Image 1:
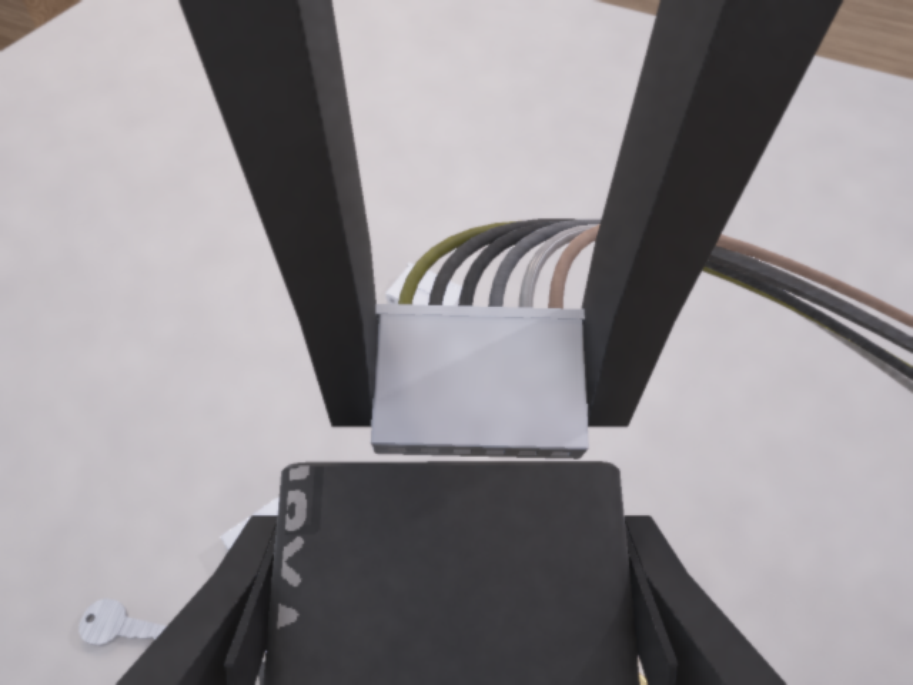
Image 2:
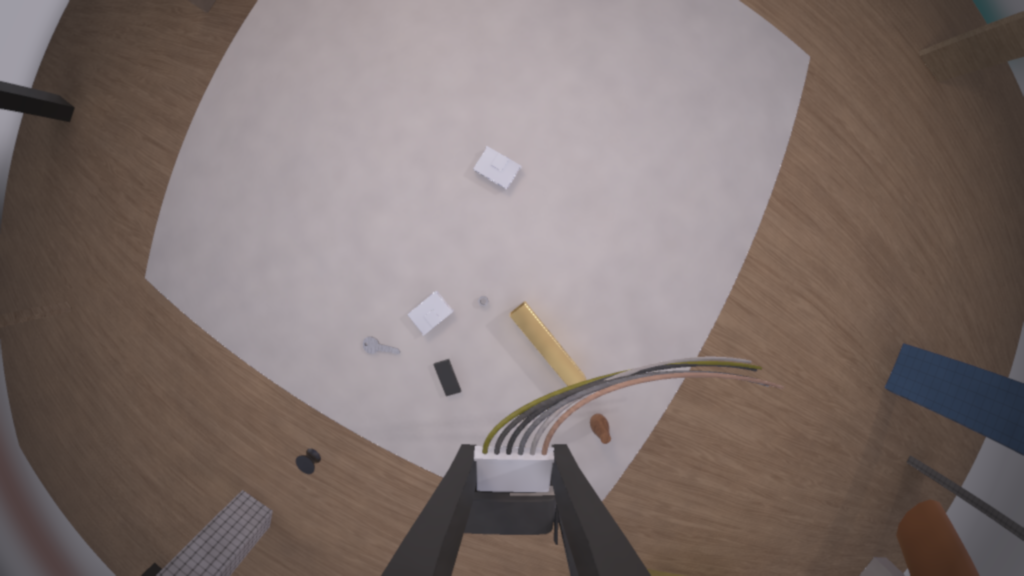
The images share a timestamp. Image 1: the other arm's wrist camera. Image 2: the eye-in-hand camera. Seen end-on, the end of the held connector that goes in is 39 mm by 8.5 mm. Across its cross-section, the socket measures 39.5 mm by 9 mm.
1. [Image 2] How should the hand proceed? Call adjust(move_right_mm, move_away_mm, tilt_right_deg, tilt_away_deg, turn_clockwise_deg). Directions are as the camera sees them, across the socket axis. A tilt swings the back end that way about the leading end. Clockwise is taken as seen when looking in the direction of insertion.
adjust(-6.6, 2.3, -2, -1, 1)
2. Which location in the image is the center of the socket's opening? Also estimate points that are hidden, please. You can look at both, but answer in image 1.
(442, 471)
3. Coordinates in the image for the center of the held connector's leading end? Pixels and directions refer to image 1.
(478, 451)
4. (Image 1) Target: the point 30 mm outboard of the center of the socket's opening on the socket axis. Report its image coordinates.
(442, 321)
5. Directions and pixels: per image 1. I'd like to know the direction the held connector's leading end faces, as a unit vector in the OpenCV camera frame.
[-0.02, 0.92, -0.38]
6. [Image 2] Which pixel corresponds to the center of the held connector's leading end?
(513, 486)
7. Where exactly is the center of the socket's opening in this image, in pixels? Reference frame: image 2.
(501, 486)
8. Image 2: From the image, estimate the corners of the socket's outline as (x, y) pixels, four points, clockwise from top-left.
(466, 479), (536, 480), (536, 492), (465, 491)
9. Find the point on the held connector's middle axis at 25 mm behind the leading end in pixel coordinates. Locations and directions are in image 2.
(514, 456)
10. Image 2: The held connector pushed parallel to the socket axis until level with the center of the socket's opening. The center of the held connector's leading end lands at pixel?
(513, 489)
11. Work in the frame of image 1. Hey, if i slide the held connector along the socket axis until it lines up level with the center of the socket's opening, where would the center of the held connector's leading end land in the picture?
(479, 469)
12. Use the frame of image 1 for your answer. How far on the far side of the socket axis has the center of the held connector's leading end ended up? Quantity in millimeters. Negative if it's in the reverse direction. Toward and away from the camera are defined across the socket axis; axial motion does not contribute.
-2.0
